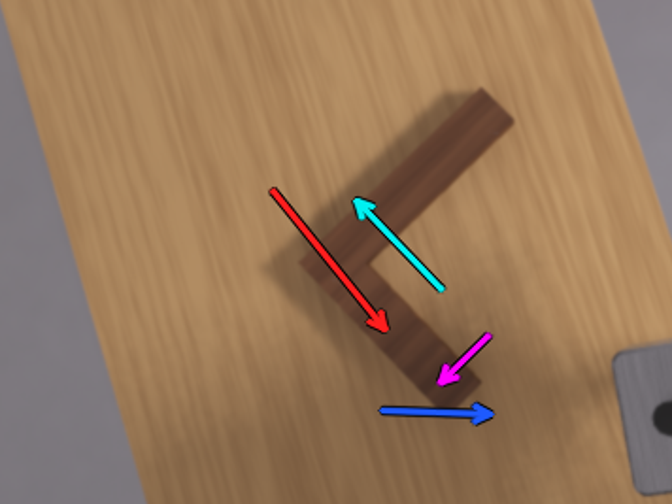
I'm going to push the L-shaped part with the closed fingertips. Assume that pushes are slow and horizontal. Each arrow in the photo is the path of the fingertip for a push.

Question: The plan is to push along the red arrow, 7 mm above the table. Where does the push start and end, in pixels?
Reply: From [273, 191] to [384, 328]

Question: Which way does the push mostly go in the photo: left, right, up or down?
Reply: down

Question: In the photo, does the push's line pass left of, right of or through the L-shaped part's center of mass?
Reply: Left of it

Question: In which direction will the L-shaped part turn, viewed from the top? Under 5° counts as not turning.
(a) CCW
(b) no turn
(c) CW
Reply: a
